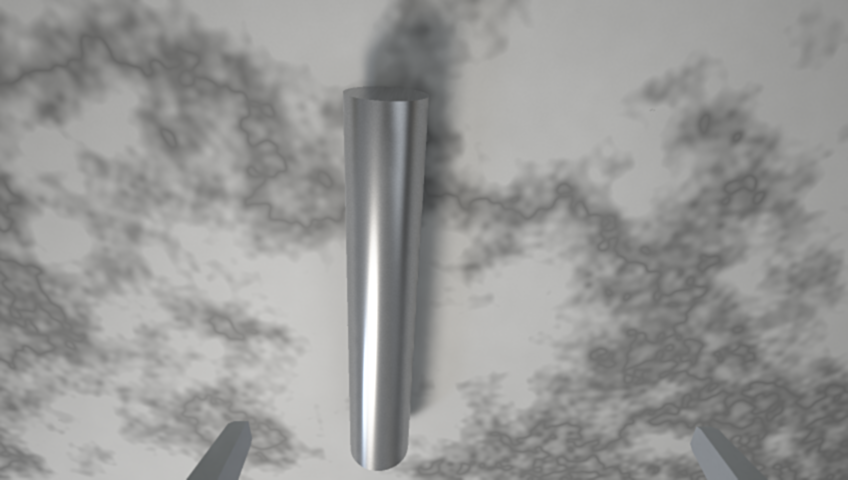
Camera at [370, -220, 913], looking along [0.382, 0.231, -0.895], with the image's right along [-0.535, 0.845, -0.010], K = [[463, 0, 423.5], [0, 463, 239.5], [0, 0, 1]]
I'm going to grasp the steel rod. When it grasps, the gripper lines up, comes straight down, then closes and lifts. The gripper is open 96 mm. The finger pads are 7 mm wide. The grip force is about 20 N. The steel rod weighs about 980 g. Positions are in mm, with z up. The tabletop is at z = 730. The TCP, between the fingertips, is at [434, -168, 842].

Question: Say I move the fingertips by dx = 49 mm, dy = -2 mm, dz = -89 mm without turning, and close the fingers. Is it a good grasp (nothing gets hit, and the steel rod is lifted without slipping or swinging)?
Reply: No

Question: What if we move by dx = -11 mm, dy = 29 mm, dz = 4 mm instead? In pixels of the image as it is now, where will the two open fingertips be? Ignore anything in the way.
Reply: [391, 465] and [839, 471]

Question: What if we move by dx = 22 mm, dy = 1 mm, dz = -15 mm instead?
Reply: [241, 436] and [604, 441]

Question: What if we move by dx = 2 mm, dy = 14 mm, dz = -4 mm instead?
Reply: [307, 444] and [722, 449]
